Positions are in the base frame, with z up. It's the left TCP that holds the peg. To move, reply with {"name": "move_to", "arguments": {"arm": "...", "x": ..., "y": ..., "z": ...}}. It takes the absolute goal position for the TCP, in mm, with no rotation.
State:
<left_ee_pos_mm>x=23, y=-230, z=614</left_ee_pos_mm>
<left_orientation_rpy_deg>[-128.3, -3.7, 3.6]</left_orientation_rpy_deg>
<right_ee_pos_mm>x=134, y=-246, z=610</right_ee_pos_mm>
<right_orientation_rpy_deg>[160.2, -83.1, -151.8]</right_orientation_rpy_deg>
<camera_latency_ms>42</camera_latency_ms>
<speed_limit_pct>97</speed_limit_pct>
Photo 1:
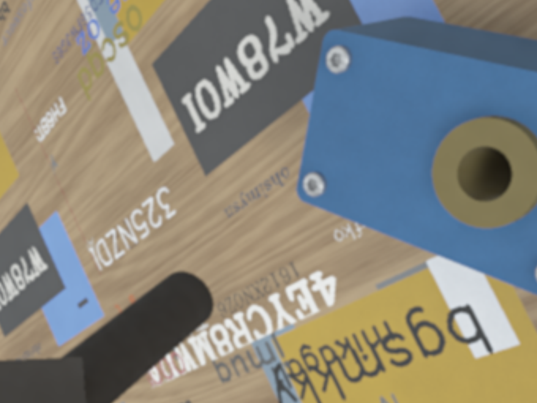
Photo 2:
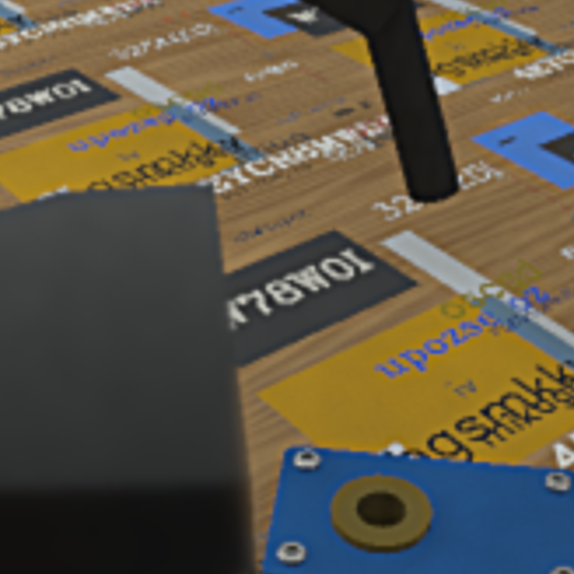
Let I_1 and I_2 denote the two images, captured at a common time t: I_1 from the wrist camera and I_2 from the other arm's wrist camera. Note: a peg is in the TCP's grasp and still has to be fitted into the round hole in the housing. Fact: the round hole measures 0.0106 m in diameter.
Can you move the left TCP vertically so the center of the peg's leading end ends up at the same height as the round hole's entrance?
{"name": "move_to", "arguments": {"arm": "left", "x": 23, "y": -230, "z": 543}}
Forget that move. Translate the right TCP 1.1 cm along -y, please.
{"name": "move_to", "arguments": {"arm": "right", "x": 134, "y": -257, "z": 610}}
